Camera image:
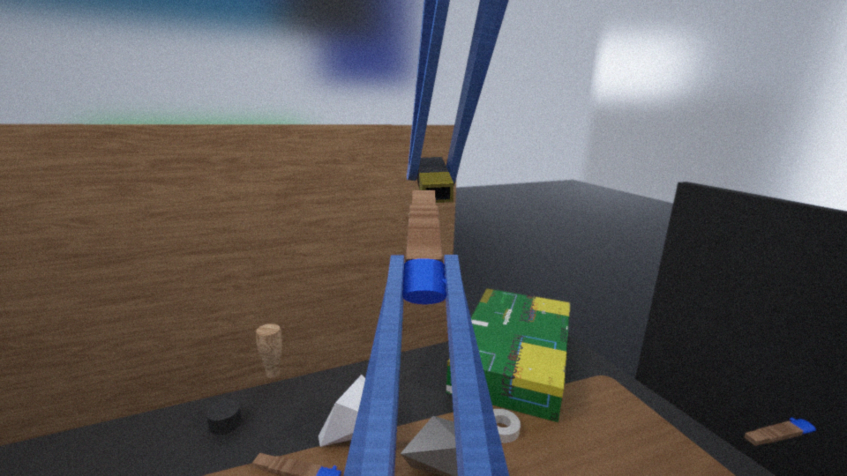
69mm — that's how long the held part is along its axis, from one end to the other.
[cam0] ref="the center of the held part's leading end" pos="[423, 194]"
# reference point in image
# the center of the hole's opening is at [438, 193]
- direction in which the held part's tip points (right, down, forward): [0.00, -0.54, 0.84]
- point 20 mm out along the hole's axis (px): [444, 212]
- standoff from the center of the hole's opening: 1.5 mm
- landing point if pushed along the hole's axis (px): [423, 193]
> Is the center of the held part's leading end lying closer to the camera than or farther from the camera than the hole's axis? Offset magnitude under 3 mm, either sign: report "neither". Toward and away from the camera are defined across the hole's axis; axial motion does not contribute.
neither
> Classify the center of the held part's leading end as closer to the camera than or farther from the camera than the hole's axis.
closer
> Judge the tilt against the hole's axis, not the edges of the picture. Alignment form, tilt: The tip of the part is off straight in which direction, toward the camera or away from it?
The tip is off straight by 2° toward the camera.
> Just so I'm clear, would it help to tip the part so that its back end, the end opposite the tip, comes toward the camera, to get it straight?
Yes
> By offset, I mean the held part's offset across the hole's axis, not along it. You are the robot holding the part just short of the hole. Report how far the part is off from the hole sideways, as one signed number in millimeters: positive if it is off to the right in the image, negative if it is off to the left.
-6.4 mm
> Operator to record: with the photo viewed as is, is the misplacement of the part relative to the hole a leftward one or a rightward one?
Leftward
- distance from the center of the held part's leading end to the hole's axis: 6.7 mm
